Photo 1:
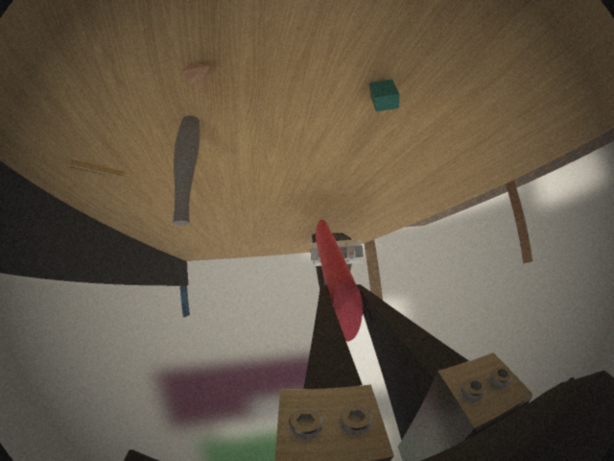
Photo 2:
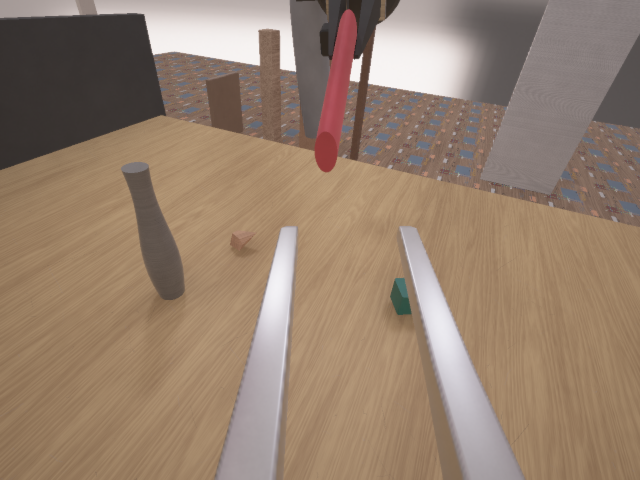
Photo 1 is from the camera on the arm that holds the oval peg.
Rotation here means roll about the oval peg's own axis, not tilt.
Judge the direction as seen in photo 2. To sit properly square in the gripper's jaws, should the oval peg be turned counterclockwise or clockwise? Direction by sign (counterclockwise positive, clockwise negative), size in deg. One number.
6
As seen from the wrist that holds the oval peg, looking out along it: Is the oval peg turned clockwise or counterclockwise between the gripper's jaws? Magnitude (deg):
counterclockwise, 6°
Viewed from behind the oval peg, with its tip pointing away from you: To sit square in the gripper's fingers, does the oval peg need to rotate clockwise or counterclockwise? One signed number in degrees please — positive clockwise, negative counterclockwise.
6
